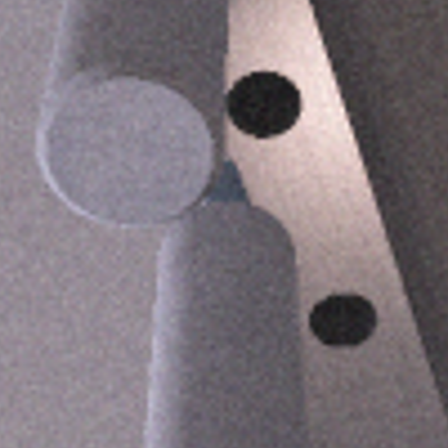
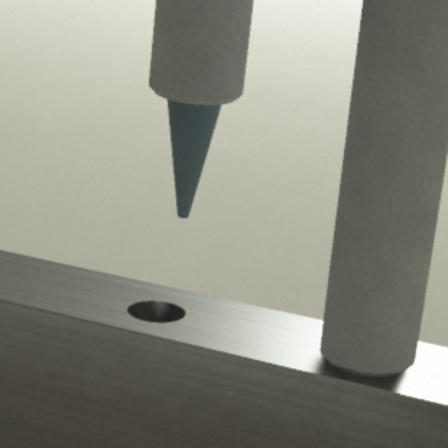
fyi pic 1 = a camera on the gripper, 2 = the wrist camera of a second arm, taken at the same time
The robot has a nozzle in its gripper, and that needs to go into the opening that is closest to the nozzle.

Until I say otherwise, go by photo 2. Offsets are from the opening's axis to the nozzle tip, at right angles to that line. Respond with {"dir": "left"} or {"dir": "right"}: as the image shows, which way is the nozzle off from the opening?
{"dir": "right"}

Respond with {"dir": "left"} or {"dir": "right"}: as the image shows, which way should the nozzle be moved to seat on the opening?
{"dir": "left"}

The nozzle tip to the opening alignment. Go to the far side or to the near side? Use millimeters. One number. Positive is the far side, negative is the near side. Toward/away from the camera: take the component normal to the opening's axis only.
-3.3

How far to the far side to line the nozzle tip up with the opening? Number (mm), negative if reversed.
-3.3

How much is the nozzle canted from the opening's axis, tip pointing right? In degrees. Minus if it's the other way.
-1

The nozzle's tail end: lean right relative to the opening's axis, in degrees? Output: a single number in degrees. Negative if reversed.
1
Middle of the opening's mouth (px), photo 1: (263, 105)
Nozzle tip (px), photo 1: (228, 165)
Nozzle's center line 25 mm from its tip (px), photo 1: (227, 269)
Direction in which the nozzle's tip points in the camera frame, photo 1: [0.01, -0.59, 0.81]
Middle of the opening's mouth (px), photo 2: (156, 311)
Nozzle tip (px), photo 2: (183, 216)
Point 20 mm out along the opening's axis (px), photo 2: (163, 204)
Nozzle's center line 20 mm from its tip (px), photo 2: (194, 105)
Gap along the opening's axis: 17.1 mm
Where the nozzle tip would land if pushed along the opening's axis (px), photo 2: (176, 306)
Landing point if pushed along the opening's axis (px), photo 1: (229, 102)
